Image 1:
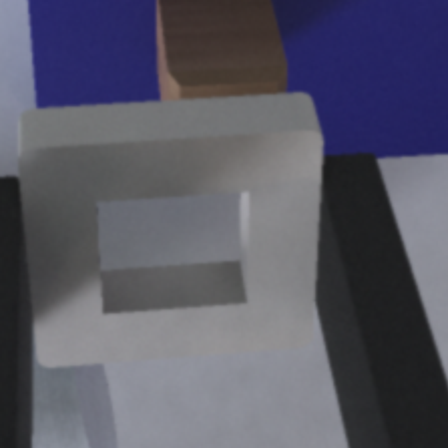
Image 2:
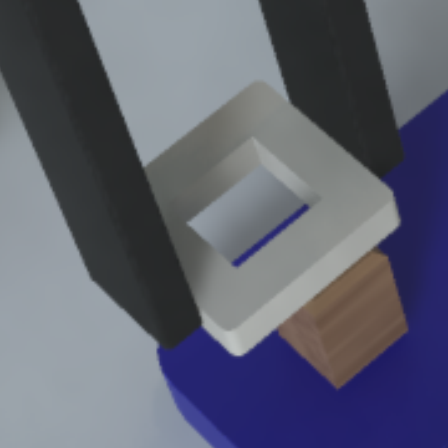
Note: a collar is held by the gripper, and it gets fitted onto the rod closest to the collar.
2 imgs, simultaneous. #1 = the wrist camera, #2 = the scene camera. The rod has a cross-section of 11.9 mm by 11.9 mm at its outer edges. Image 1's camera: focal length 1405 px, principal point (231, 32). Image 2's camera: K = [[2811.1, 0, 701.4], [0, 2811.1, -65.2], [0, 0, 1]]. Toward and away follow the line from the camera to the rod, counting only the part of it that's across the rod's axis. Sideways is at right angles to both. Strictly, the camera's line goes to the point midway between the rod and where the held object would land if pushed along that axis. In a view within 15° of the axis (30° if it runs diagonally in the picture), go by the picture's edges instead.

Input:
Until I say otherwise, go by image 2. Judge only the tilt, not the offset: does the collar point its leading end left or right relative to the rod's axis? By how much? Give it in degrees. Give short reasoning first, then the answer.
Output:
Leading end at (253, 228)
10 mm back along its center line: (237, 181)
If it were straight, that would be at (237, 181)
The difference has a component of 0.0 px right
At about 8.74 px/mm, that's 0.0 / 8.74 = 0.0 mm
Its back end leans asin(0.0 / 10) = 0° that way
Final answer: 0°

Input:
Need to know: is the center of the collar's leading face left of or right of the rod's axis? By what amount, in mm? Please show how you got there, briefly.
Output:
Leading end at (253, 228), rod at (318, 254)
Gap along the axis ≈ 13.3 mm
Pushed straight on, it lands at (274, 287)
Its miss has a component of 53.0 px left
Scale that way ≈ 8.24 px/mm
Offset = 53.0 / 8.24 = 6.4 mm
Final answer: Left, 6.4 mm

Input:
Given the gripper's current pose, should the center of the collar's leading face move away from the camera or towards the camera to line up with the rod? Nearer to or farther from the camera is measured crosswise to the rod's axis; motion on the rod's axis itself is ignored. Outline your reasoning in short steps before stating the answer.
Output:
Image 2: leading end at (253, 228), rod at (318, 254)
Image 1: leading end at (169, 212), rod at (228, 123)
Let g be the gap along the axis, d the offset away from image 2's camera, and s the offset to the right in image 2
s ≈ -6.4 mm
In image 2 it looks 5.3 mm out along the axis: 0.57 g + 0.82 d + 0.01 s = 5.3
In image 1 it looks 7.0 mm out along the axis: 0.61 g - 0.66 d + 0.44 s = 7.0
Solving: g = 13.2 mm, d = -2.7 mm
Final answer: Away

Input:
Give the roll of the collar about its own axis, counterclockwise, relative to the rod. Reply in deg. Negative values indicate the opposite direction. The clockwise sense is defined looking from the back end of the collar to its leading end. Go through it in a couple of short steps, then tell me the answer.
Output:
Across its leading end, its midline runs from (169, 296) to (335, 162)
Matched to the rod, that would run from (169, 296) to (335, 162)
So it's rolled about 0°
Final answer: 0

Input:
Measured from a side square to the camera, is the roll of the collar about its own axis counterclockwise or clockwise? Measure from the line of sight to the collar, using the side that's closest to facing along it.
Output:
Counterclockwise
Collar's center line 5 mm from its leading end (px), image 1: (173, 248)
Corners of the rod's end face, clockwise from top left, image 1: (180, 86), (277, 81), (274, 158), (180, 164)
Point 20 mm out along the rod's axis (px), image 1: (253, 259)
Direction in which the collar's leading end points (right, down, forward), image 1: [-0.11, -0.55, 0.83]
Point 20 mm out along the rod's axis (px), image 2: (289, 162)
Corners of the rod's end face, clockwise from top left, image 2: (264, 255), (323, 207), (373, 252), (313, 301)
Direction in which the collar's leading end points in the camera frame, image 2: [0.07, 0.63, 0.77]
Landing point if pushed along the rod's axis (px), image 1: (159, 125)
